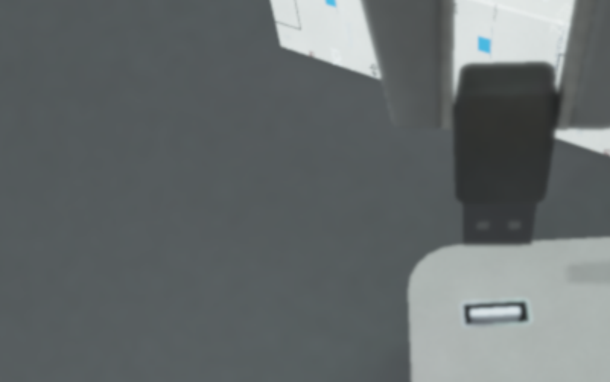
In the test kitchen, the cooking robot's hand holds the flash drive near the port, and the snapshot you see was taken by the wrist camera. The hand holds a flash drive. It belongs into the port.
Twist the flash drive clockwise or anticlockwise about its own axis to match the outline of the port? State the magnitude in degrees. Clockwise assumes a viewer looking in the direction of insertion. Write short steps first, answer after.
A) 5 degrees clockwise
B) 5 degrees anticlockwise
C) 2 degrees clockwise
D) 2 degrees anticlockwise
Across its tip, its midline runs from (463, 236) to (531, 235)
Matched to the port, that would run from (463, 238) to (531, 233)
So it's rolled about 5° clockwise
=> B
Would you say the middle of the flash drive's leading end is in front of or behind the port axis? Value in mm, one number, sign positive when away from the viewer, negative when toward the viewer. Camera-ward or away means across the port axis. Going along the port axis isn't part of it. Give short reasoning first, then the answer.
Tip at (497, 236), port at (495, 312)
Gap along the axis ≈ 15.4 mm
Pushed straight in, it lands at (491, 287)
Its miss has a component of 25.1 px away from the viewer
Scale that way ≈ 4.22 px/mm
Offset = 25.1 / 4.22 = 5.9 mm
=> 5.9
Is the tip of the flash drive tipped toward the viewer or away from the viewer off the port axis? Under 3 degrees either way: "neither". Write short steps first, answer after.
If it were straight, the flash drive would be seen about 40° from end-on
It's seen about 39° from end-on
Its back end leans 40 - 39 = 1° toward the viewer, so its tip points away from the viewer
=> neither
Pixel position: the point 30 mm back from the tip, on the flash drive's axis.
(505, 95)
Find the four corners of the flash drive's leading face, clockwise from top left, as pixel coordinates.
(463, 226), (530, 225), (531, 246), (463, 246)
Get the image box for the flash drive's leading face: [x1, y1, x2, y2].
[463, 225, 531, 246]
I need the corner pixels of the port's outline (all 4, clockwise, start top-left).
(463, 304), (526, 300), (529, 322), (464, 325)
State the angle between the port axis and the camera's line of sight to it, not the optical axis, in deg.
34 degrees
